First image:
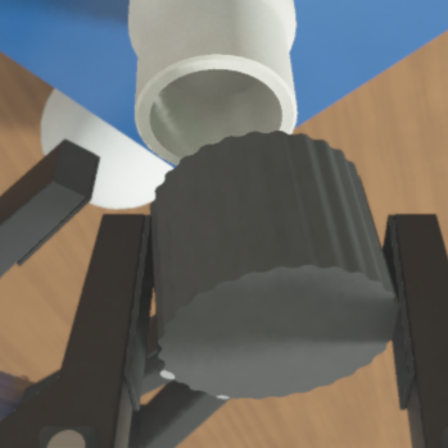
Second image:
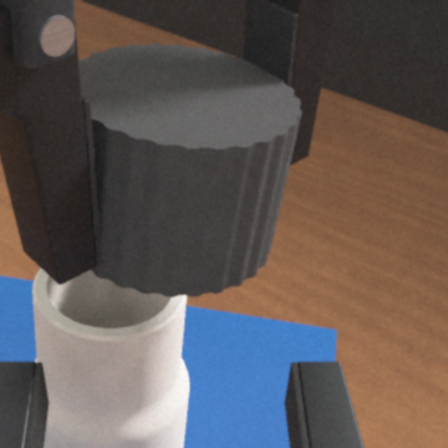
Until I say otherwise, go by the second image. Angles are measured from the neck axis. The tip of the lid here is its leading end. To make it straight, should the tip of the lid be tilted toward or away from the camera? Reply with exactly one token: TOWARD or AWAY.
AWAY
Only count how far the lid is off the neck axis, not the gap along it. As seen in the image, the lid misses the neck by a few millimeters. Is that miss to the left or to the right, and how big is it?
To the right, 9 mm
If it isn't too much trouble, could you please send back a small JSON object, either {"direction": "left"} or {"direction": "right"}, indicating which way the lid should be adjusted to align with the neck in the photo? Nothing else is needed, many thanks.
{"direction": "left"}
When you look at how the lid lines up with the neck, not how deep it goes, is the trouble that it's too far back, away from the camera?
No
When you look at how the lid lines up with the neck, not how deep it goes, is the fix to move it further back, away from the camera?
Yes
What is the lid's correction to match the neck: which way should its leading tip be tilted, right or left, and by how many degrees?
Right, 3 degrees
